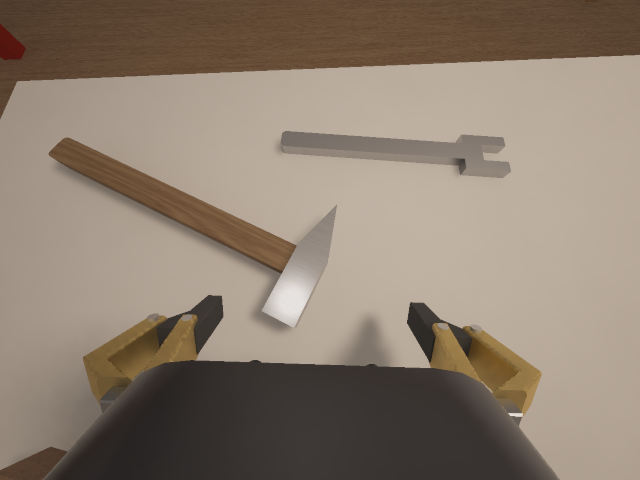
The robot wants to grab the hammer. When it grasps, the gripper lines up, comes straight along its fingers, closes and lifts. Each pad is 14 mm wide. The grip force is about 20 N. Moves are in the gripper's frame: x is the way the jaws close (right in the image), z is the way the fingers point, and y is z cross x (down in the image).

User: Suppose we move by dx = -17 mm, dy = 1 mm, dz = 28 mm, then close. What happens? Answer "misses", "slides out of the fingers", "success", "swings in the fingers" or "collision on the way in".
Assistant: success

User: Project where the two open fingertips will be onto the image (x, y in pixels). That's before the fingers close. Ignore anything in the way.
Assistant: (213, 284) and (368, 289)
